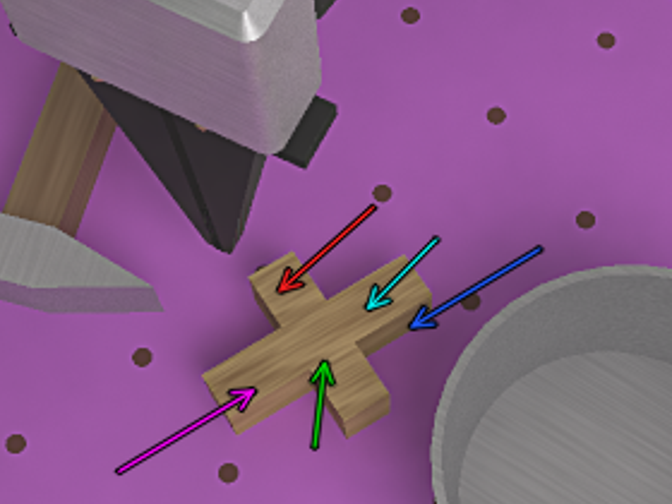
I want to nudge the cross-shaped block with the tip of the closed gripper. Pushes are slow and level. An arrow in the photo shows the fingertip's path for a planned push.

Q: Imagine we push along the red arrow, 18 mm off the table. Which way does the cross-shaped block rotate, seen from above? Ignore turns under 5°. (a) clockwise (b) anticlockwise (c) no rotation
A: b
